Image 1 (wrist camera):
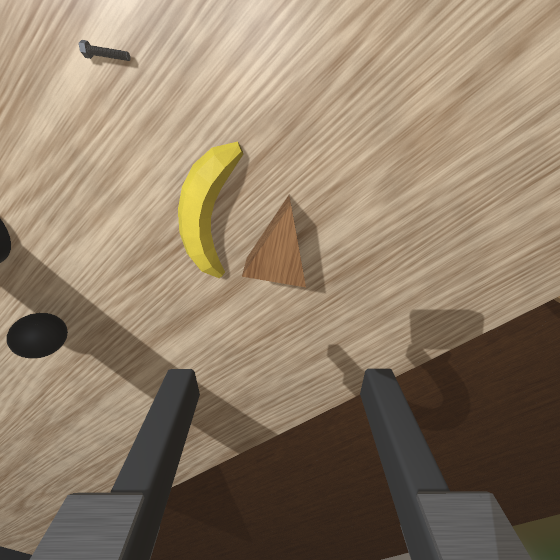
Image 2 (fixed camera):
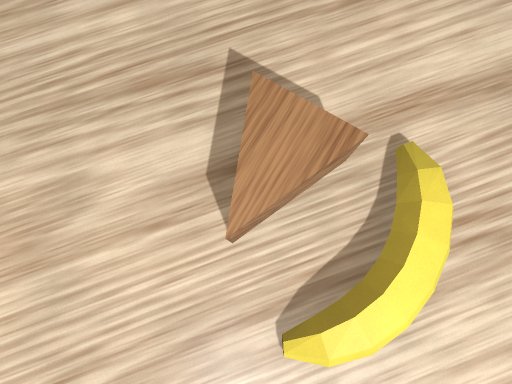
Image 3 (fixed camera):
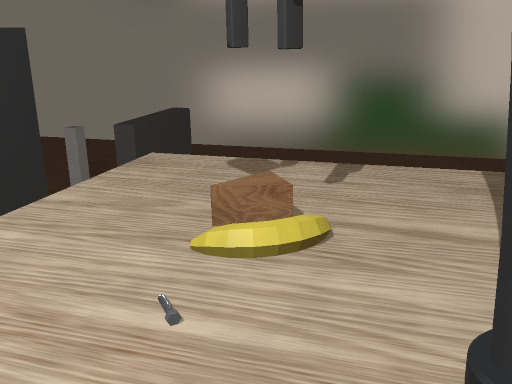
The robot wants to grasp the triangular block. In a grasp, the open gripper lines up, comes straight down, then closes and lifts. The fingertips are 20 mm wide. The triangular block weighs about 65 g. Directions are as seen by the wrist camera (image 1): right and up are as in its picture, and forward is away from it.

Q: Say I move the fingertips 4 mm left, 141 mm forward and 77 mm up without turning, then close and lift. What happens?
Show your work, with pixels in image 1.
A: Open fingertips: [236, 255] and [315, 255]
Their height above the table: 14 mm
Way in: clear.
The fingers overlap it by 30 mm from their tips.
Width at the pads: 58 mm
Once gripped, the pads press on it about 25° from head-on.
Weight: about 65 g
Center of mass: [279, 249], 12 mm horizontally from the middle of where it's gripped
The pads can hold that.
Answer: It's held firmly, and lifts cleanly.
